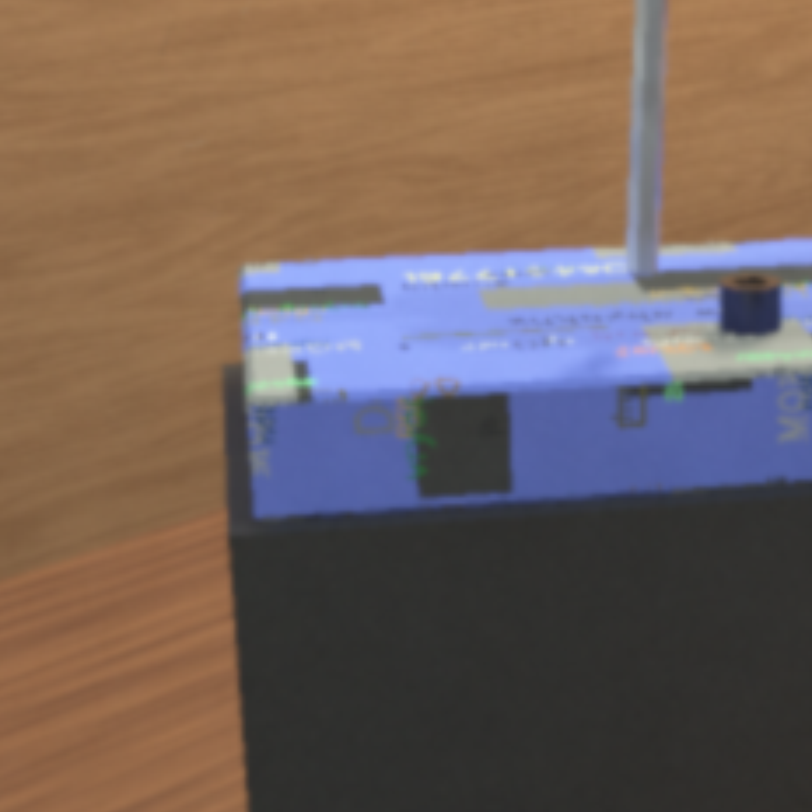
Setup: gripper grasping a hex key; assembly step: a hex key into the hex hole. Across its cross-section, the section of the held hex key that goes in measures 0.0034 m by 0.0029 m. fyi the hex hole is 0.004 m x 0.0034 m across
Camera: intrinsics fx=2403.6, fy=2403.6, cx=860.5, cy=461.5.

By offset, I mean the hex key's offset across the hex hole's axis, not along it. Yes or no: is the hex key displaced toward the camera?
Yes
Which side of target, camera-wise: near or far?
Near.
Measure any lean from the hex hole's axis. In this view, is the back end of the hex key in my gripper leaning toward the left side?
No
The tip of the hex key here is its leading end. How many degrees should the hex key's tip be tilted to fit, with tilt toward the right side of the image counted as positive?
2.7°
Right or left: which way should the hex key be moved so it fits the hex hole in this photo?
right
